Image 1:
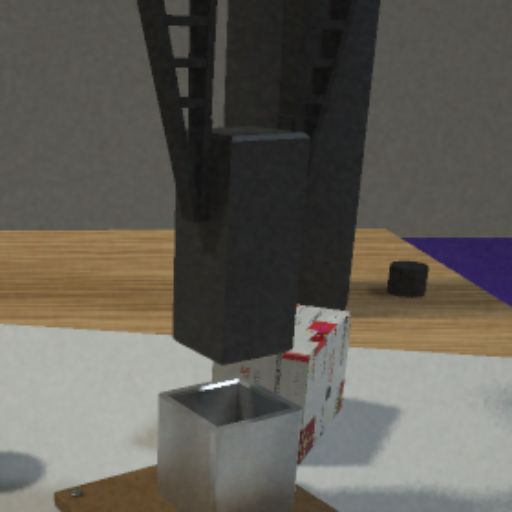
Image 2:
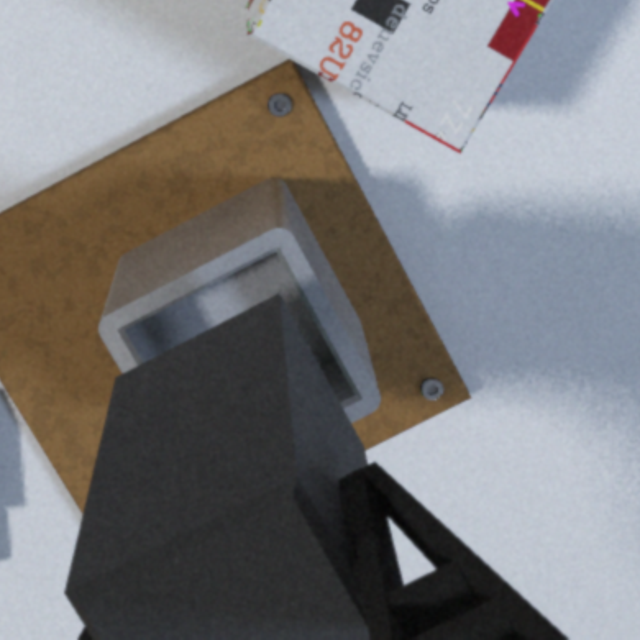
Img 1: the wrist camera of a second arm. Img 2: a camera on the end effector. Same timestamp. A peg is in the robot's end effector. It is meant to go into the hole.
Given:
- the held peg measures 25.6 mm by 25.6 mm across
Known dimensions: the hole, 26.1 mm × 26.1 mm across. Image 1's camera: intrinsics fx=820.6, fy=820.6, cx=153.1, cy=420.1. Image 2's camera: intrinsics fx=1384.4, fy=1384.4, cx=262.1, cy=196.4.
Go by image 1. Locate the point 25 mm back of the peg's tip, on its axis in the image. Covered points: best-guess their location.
(235, 264)

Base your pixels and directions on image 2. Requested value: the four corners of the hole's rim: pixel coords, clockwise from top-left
(124, 331), (276, 252), (355, 397), (206, 472)

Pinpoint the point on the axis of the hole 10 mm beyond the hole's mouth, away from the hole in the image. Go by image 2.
(240, 388)

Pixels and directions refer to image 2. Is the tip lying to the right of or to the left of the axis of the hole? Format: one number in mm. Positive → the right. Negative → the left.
0

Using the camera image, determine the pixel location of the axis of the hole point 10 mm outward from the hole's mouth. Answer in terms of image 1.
(230, 370)

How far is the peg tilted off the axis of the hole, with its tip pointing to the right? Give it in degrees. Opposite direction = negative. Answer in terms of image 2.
-0.1

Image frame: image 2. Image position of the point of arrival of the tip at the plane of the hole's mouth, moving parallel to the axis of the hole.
(240, 365)

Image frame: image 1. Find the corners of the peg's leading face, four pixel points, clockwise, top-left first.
(177, 342), (239, 330), (286, 352), (222, 365)

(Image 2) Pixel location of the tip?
(240, 409)

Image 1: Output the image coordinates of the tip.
(231, 347)

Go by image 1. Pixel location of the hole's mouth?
(228, 401)

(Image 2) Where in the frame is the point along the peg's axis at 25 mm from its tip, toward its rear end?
(241, 486)

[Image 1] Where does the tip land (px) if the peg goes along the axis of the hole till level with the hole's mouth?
(228, 401)

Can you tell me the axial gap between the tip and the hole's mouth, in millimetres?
18

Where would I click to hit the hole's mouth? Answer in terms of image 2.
(240, 364)
